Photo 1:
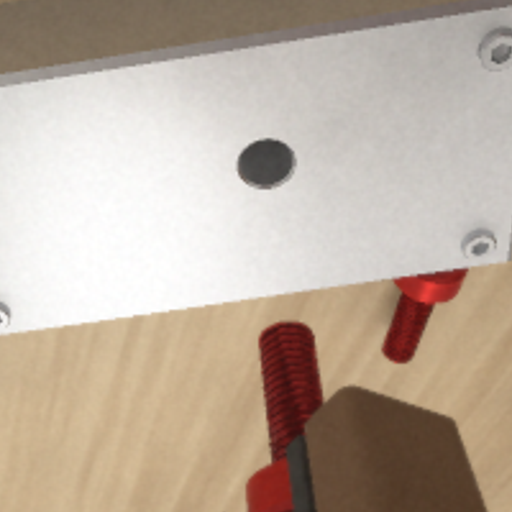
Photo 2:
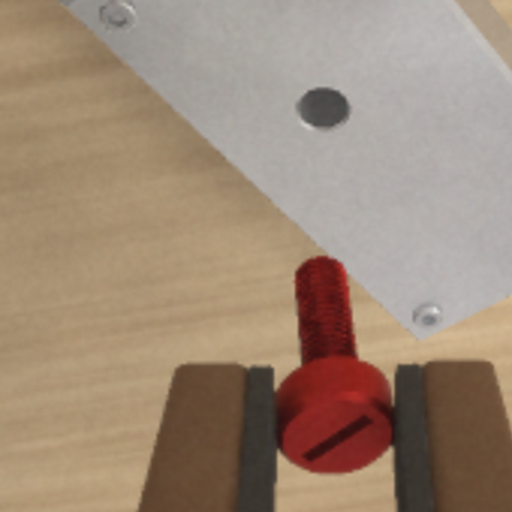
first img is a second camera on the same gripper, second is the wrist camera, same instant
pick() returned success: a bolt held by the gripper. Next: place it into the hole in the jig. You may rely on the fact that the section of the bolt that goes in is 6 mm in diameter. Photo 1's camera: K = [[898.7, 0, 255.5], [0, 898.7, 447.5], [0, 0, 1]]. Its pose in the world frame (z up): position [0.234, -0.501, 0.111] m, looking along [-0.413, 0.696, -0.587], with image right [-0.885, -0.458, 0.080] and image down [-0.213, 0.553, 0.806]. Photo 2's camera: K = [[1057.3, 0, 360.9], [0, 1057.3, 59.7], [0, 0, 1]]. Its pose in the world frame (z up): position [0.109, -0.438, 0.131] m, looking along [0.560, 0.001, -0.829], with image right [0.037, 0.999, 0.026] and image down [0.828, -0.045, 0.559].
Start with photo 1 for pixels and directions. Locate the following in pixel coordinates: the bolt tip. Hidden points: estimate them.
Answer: x=285, y=337

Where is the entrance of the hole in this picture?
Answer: x=266, y=164

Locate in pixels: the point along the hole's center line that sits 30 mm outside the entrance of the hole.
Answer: x=291, y=342

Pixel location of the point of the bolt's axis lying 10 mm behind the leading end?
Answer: x=296, y=417

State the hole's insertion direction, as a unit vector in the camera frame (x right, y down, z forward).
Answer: [-0.08, -0.81, 0.59]

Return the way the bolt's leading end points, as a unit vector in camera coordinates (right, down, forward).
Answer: [-0.09, -0.86, 0.51]

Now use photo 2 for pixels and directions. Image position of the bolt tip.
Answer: x=320, y=274

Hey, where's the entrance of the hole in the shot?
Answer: x=322, y=110

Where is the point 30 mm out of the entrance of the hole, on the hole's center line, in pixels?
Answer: x=321, y=272

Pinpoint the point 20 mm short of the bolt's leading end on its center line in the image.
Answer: x=335, y=418

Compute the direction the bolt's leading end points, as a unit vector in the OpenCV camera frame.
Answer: [-0.10, -0.51, 0.85]

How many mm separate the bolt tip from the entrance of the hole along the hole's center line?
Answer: 29.6 mm

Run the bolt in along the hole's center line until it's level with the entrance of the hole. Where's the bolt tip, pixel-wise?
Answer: x=321, y=114

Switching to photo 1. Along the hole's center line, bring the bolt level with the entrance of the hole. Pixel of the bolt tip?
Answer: x=261, y=161

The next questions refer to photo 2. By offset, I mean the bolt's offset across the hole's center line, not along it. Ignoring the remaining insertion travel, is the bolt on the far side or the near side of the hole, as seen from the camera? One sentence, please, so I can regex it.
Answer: It is on the far side.

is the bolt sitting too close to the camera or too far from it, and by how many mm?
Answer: too far from the camera, 0.8 mm

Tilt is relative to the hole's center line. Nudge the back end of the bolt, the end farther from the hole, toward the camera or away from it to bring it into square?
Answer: Away from it

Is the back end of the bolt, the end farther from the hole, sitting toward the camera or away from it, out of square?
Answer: Toward the camera

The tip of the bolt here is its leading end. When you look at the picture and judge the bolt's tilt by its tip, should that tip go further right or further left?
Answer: The tip should go further right.

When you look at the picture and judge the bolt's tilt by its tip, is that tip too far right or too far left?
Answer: The tip is too far left.

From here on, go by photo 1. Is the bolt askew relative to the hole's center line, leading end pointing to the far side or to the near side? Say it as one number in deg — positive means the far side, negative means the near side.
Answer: -5

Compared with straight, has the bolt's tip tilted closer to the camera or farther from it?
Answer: Closer to the camera.
